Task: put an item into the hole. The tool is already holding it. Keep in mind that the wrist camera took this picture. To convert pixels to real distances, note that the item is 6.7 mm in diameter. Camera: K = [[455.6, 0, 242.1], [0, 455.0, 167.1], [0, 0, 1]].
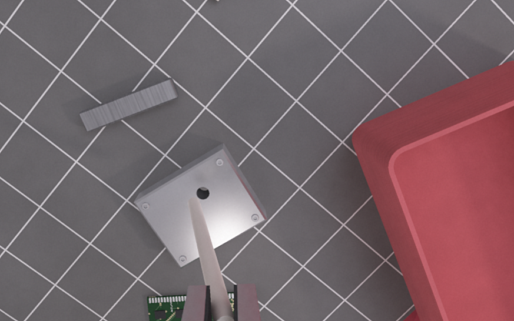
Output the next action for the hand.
Tilt the item's rear end 9.3 degrees left, pivoting on its tip. Move the item 3.8 mm right and 1.3 mm to the far side. Then push it straight in.
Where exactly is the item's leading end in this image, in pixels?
[193, 203]
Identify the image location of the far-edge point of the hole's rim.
[201, 199]
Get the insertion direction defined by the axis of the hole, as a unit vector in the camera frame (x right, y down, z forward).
[-0.02, -0.25, 0.97]
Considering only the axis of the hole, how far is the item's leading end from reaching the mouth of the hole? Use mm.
24.0 mm
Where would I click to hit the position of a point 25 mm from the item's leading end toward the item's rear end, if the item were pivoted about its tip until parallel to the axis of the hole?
[189, 219]
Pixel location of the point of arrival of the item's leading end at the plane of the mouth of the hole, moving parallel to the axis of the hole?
[197, 189]
